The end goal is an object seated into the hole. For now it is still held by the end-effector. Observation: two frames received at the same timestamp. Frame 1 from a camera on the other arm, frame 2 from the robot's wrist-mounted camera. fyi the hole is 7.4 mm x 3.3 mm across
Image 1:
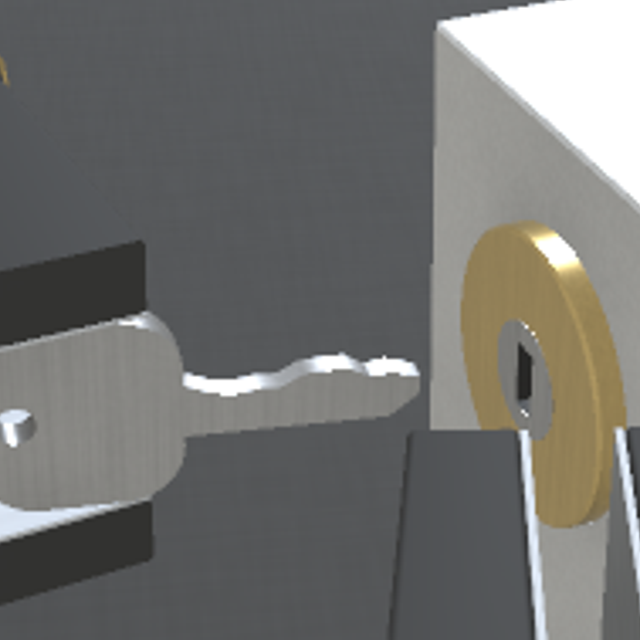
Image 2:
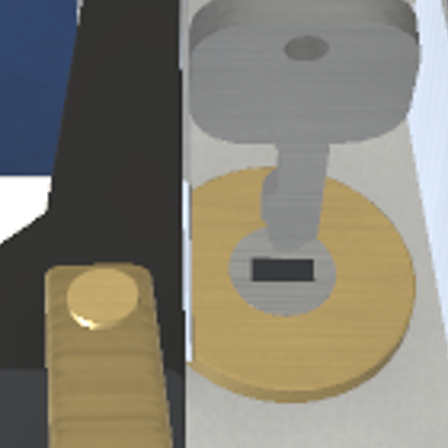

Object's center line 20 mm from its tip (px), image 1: x=222, y=397
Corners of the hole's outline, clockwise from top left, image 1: x=518, y=341, x=533, y=357, x=529, y=418, x=515, y=402

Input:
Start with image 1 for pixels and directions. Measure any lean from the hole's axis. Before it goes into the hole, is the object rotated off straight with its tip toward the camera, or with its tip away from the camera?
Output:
It's rotated with its tip toward the camera.

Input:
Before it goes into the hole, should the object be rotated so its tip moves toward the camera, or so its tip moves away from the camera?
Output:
It should be rotated so its tip moves away from the camera.
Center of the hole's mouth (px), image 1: x=524, y=380
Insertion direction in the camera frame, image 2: [-0.04, 0.67, 0.74]
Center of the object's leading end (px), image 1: x=416, y=378
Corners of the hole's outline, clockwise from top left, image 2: x=250, y=257, x=312, y=259, x=314, y=282, x=251, y=281
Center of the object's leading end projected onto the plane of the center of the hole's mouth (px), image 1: x=510, y=355
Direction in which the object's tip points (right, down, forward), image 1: [0.96, -0.12, 0.23]
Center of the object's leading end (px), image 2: x=284, y=240
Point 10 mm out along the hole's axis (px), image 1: x=435, y=402

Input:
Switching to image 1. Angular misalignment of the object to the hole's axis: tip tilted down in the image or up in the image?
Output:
Down
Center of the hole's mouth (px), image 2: x=282, y=270
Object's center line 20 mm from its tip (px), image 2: x=293, y=149
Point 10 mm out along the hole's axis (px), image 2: x=291, y=220
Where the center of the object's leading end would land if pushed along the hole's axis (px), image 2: x=275, y=293

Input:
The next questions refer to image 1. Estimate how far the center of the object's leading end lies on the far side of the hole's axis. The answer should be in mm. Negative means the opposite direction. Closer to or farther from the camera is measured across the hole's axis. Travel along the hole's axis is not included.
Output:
2.1

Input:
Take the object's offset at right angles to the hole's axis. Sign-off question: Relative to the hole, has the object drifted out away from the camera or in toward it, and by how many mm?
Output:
Out away from the camera, 2.1 mm

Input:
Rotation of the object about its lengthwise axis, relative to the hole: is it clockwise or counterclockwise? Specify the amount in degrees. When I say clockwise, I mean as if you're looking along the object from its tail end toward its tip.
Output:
0°

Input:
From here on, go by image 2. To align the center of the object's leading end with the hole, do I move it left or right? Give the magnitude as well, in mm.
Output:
0.4 mm right
